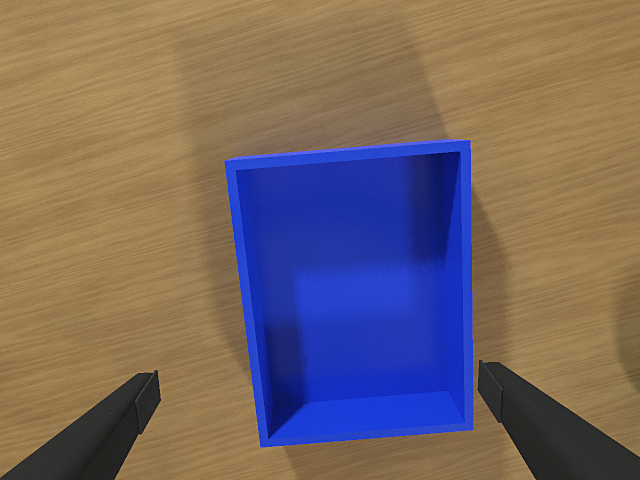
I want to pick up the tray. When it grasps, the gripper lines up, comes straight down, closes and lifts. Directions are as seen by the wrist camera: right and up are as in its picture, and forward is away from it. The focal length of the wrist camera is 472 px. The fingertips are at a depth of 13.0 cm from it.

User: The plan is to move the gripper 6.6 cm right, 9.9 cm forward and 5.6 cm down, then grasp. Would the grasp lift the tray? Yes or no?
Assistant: No
